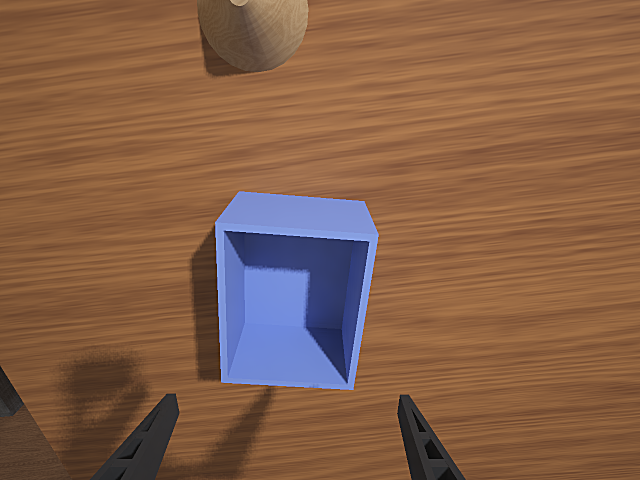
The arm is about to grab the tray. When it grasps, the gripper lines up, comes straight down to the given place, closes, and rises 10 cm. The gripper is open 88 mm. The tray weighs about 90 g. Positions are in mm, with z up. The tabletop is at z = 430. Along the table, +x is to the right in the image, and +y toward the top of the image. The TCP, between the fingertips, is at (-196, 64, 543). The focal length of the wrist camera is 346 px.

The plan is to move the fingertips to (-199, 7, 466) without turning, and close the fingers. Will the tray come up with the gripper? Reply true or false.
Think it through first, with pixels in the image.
Open fingertips: (229, 369) and (361, 370)
Their height above the table: 36 mm
Way in: clear.
The fingers overlap it by 20 mm from their tips.
They meet a corner or a slope.
That's too steep for friction to hold.
Answer: false

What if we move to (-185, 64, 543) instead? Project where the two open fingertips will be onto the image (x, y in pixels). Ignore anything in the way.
(204, 403) and (424, 403)

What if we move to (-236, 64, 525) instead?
(101, 369) and (299, 370)

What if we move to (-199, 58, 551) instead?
(162, 431) and (392, 432)

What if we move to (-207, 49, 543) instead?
(155, 429) and (367, 430)
